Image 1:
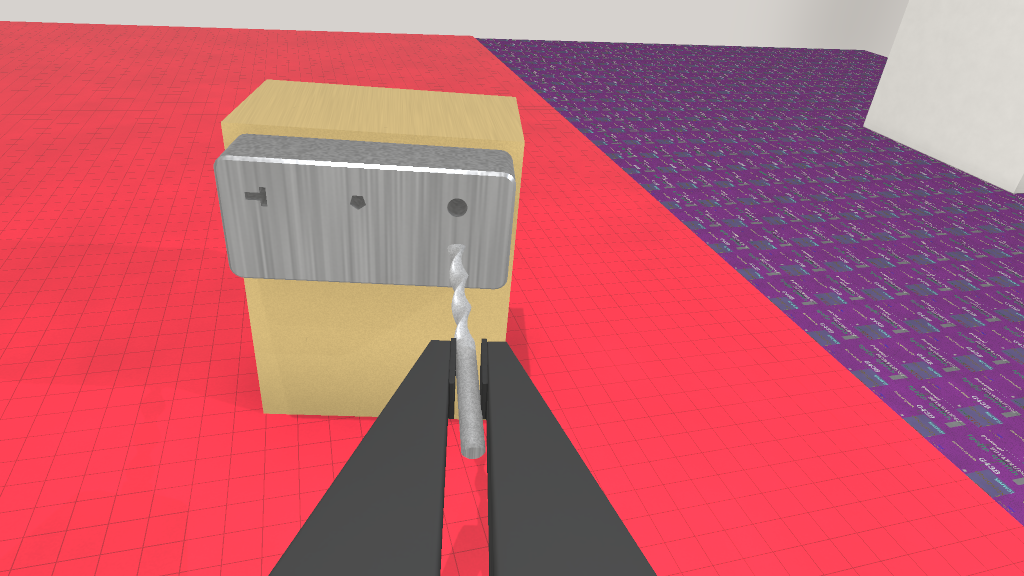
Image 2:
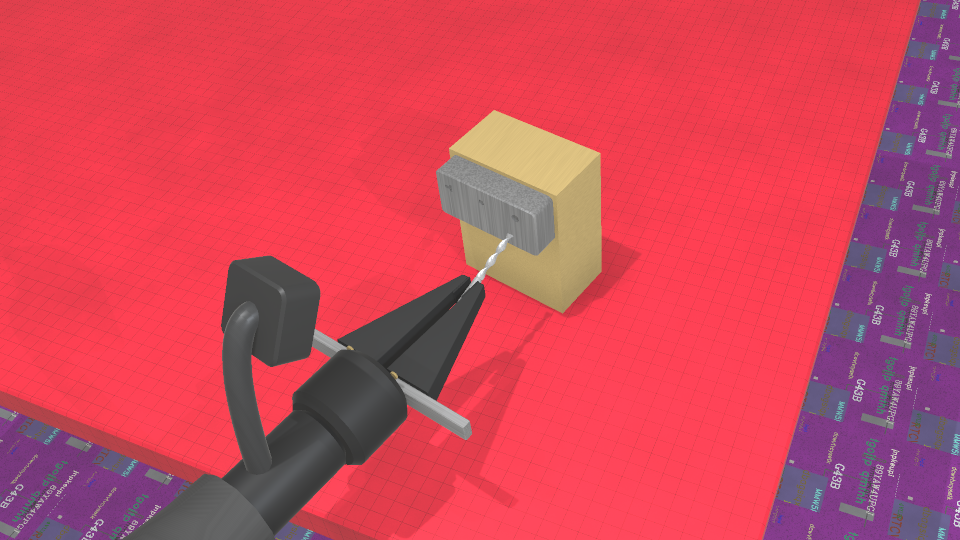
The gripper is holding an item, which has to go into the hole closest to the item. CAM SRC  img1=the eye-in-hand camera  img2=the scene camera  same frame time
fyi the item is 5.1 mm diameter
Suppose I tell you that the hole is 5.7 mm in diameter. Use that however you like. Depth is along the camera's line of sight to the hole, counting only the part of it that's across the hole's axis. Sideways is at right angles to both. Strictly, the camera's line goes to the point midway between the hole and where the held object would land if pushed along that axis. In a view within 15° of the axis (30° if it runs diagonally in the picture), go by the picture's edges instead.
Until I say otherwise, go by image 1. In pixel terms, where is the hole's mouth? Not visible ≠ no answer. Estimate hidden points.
(457, 207)
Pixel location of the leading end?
(456, 247)
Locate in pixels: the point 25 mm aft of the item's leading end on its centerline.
(461, 306)
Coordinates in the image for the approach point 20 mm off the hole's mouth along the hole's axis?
(455, 240)
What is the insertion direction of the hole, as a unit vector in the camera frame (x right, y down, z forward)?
[-0.05, -0.52, 0.85]
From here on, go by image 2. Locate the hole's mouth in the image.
(515, 218)
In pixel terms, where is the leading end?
(510, 235)
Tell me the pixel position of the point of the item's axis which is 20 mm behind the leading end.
(493, 258)
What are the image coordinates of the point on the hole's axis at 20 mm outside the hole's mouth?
(495, 237)
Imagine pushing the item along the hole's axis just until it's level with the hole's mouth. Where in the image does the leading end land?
(516, 229)
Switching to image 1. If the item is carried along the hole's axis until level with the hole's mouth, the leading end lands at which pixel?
(457, 236)
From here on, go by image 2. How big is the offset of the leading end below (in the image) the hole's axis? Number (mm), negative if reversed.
5.4
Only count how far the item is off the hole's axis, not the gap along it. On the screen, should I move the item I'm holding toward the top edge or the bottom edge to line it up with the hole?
top
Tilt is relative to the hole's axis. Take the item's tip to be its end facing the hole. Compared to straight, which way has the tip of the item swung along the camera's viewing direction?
Toward the camera
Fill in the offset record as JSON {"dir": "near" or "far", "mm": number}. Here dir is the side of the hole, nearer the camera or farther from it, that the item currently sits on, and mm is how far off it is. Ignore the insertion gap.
{"dir": "far", "mm": 7.3}
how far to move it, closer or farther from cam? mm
closer, 7.3 mm
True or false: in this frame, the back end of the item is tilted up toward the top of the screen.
False
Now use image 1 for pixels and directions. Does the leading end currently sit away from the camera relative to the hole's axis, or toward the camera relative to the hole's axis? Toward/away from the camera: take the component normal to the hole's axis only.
Away
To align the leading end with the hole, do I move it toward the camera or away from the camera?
Toward
